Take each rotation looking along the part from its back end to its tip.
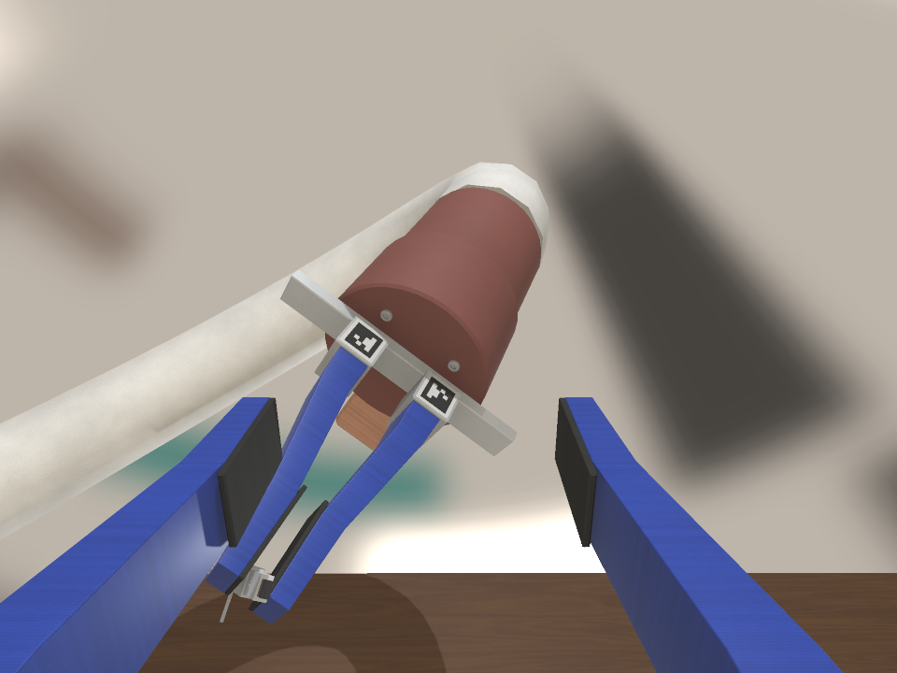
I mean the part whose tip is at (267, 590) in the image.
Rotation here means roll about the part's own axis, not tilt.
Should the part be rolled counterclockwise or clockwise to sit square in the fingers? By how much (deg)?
counterclockwise, 19 degrees

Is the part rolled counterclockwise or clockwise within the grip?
clockwise
